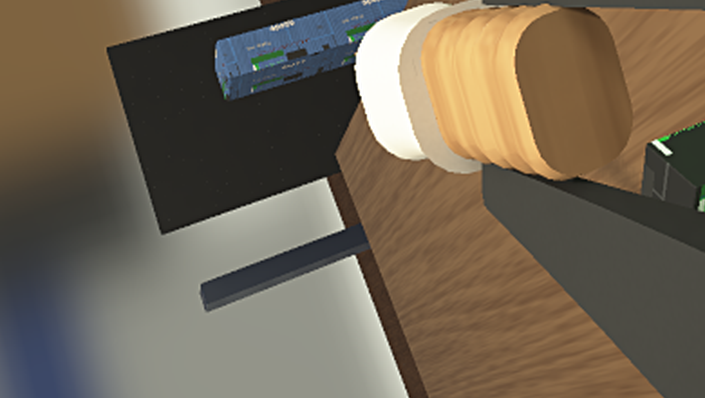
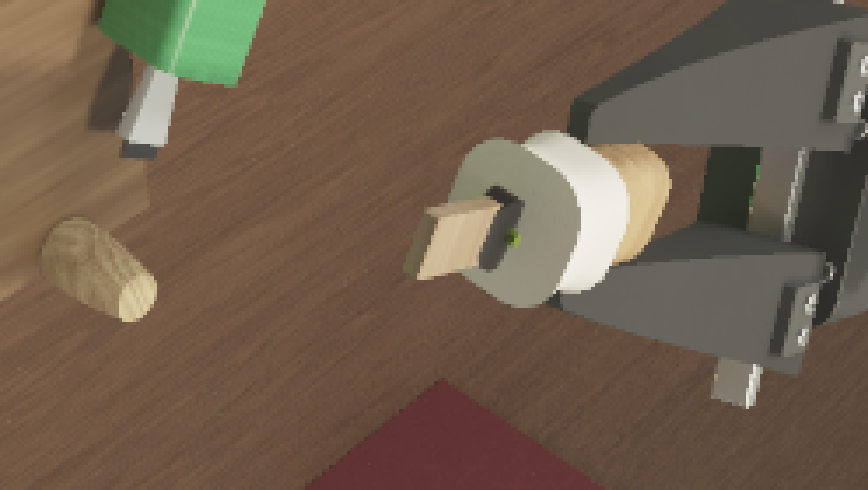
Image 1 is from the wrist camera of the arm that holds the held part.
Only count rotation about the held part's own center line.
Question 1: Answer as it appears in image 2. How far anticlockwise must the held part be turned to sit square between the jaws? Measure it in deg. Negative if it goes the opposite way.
16
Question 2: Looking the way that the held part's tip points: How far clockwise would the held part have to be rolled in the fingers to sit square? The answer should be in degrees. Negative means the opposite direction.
16
